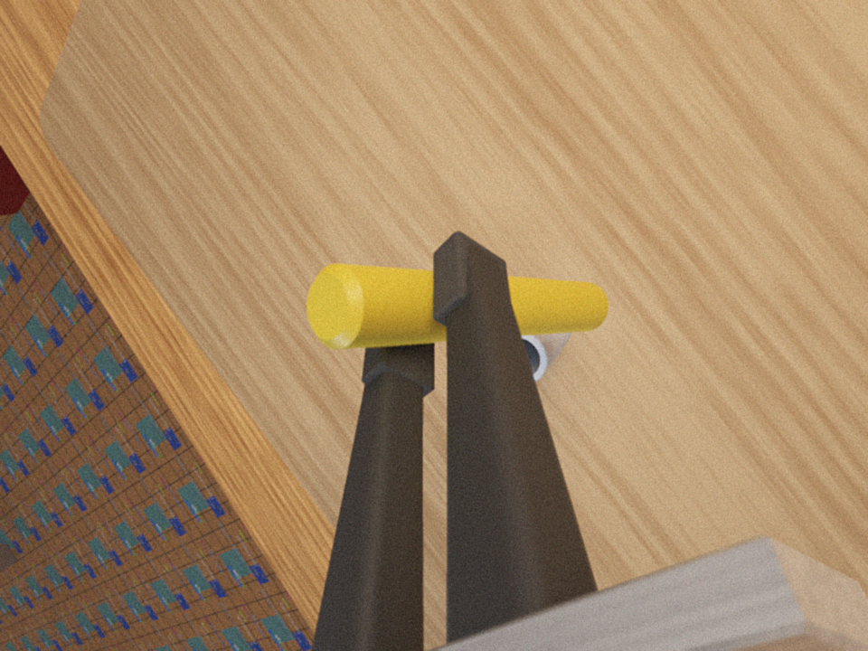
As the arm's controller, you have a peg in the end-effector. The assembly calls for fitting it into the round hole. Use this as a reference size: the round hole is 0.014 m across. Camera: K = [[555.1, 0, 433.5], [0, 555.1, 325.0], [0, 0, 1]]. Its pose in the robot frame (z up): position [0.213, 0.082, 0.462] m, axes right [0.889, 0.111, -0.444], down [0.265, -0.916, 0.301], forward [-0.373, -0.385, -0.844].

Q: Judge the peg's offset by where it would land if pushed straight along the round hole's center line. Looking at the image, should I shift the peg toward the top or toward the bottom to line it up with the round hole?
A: Shift it toward the bottom of the image.

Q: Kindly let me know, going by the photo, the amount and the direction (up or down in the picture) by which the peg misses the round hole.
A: Up, 23 mm

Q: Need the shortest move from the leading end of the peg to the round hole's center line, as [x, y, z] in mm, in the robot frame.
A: [-18.4, -25.2, 0.0]

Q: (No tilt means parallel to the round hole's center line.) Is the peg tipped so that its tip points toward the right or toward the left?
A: Its tip points toward the right.

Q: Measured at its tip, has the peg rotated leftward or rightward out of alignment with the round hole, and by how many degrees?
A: Rightward, 16°

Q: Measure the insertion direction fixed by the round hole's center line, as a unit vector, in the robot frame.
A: [0.00, 0.00, -1.00]

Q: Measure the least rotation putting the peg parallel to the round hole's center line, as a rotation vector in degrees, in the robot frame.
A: [11, 18, 0]

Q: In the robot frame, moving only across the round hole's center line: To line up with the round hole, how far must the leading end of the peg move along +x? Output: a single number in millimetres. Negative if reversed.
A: -18

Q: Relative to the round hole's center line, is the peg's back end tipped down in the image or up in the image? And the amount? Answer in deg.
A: 13° up

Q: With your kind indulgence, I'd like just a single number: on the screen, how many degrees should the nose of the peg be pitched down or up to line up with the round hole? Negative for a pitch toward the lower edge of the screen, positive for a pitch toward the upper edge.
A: +13°

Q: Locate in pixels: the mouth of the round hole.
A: (519, 358)

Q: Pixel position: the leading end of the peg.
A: (587, 306)

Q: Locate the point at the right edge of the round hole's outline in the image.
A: (540, 361)

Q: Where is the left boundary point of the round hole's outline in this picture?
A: (498, 354)

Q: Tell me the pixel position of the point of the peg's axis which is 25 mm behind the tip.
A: (541, 306)

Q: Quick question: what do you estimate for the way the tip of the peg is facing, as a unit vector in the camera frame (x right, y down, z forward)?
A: [0.66, -0.03, 0.75]

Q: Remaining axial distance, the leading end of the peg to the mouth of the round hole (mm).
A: 8 mm

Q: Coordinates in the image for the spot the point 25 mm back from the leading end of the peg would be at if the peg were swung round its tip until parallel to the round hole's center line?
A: (565, 335)

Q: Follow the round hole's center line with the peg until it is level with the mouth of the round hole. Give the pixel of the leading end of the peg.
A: (593, 298)
